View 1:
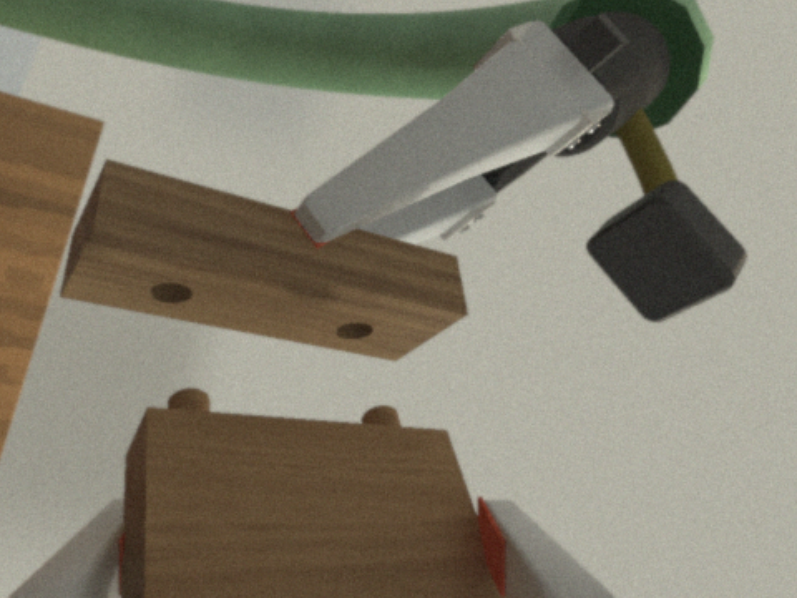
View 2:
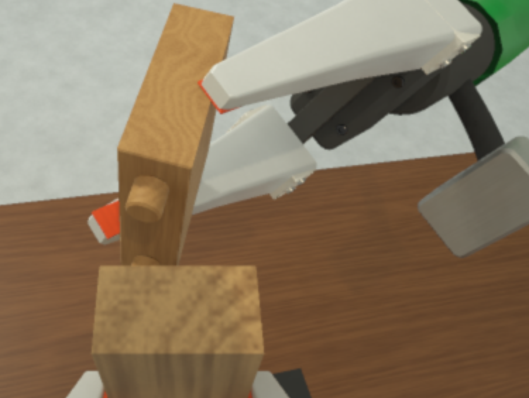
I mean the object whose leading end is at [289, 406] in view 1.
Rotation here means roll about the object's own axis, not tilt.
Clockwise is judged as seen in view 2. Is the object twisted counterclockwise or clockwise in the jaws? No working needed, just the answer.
counterclockwise

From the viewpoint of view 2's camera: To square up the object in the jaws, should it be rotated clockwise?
yes
